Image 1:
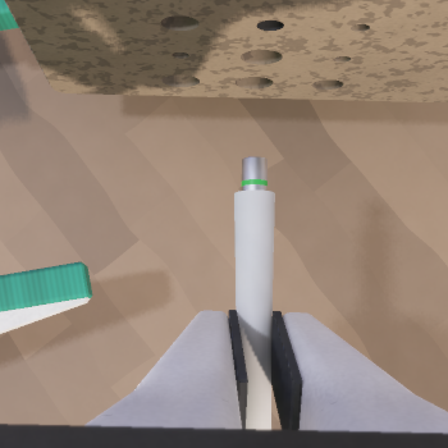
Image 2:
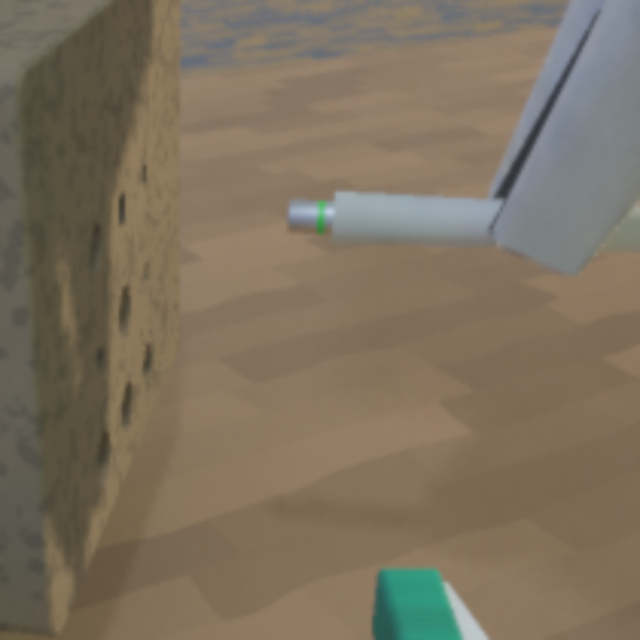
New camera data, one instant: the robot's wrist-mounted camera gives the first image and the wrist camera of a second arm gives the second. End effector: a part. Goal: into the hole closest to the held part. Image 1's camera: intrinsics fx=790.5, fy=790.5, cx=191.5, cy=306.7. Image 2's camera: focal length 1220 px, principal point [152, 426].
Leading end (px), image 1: [254, 159]
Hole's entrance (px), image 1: [270, 25]
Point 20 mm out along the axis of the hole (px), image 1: [268, 148]
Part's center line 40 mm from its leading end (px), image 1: [253, 411]
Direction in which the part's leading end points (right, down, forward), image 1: [0.01, -1.00, 0.05]
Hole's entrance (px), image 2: [122, 209]
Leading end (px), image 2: [289, 216]
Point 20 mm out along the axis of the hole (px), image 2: [275, 217]
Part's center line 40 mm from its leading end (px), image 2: [624, 228]
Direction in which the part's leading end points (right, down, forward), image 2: [-0.98, -0.06, 0.17]
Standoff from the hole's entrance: 22 mm
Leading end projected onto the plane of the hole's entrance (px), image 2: [118, 207]
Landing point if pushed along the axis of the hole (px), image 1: [257, 23]
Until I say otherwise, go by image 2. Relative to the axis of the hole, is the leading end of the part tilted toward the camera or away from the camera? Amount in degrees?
Toward, 0.6°
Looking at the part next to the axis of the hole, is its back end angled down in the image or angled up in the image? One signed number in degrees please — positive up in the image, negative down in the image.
0.9
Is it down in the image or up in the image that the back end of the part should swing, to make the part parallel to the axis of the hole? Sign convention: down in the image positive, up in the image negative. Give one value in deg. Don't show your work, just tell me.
0.9
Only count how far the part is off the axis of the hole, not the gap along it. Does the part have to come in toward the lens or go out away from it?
out
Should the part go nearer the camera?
No
